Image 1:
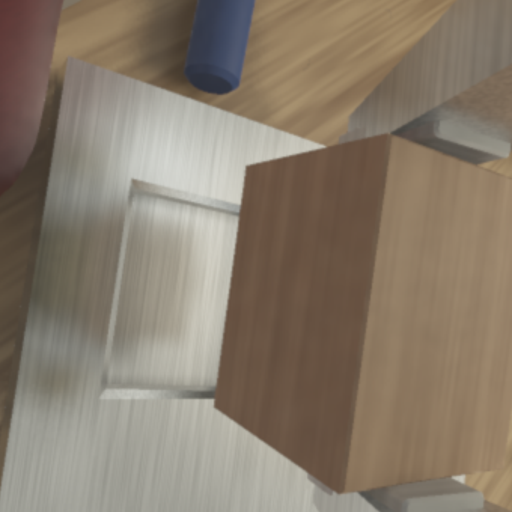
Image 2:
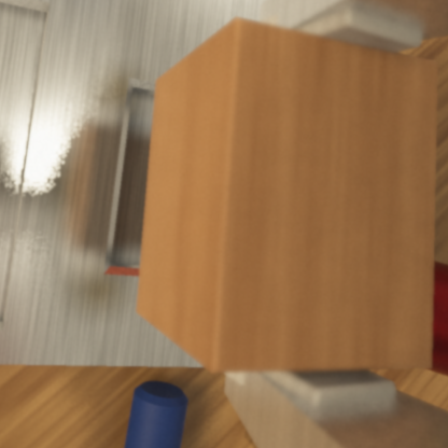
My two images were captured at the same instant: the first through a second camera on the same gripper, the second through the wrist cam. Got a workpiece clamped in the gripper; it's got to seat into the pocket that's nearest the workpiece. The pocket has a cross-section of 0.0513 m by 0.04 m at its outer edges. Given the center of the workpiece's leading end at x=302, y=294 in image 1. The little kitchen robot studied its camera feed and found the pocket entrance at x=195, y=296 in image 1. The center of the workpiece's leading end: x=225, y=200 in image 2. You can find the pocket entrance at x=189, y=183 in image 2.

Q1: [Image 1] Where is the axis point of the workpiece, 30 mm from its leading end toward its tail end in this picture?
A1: x=414, y=315
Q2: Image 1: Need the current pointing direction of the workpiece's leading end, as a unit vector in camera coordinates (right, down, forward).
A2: [-0.51, -0.07, 0.86]
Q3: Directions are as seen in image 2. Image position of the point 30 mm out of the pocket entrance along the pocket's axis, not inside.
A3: x=234, y=185
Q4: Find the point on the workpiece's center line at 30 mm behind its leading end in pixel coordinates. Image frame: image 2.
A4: x=308, y=199
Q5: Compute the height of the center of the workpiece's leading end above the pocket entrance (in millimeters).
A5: 39.2 mm
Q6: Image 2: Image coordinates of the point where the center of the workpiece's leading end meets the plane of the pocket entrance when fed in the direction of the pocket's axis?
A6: x=168, y=194
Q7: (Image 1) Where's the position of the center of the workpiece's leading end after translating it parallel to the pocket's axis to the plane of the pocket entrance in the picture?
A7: x=216, y=285
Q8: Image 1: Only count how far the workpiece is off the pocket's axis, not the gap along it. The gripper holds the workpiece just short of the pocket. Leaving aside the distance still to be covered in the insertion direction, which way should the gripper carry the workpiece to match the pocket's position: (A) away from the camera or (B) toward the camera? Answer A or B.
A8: B
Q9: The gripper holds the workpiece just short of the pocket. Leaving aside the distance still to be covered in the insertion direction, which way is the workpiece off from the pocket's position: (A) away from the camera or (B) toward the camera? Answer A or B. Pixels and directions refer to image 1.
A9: A
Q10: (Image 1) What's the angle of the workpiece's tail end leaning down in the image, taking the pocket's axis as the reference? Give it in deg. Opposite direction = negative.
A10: +3
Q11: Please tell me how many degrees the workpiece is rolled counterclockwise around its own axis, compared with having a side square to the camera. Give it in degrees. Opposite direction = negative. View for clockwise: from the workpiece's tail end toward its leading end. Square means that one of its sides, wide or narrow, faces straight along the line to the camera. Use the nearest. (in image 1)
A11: +3
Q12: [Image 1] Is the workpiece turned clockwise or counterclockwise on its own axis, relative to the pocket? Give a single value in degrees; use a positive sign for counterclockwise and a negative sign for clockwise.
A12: +1
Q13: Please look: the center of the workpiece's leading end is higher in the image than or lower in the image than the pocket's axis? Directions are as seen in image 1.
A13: higher
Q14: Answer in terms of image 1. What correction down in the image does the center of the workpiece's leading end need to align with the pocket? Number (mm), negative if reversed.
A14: +3.9
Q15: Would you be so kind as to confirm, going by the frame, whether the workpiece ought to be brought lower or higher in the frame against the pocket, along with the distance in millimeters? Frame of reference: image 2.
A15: Higher, 3.5 mm
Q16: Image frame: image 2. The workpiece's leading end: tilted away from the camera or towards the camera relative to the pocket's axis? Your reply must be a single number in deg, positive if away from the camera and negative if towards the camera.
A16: -1
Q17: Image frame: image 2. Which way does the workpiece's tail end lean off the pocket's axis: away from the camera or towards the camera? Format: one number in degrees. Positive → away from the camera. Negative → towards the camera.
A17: +1
